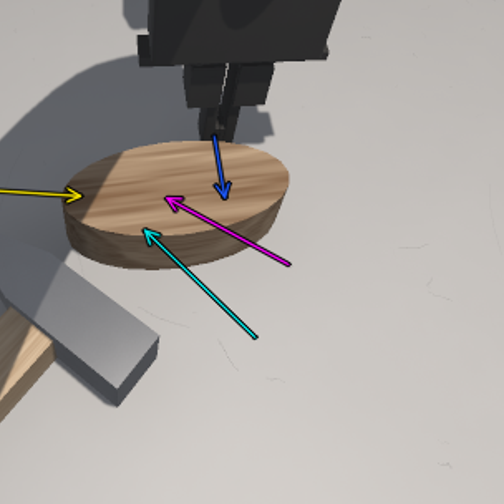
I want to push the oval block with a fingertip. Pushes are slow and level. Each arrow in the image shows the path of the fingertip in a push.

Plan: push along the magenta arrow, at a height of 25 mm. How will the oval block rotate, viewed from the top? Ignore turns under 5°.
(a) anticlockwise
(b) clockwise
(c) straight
c
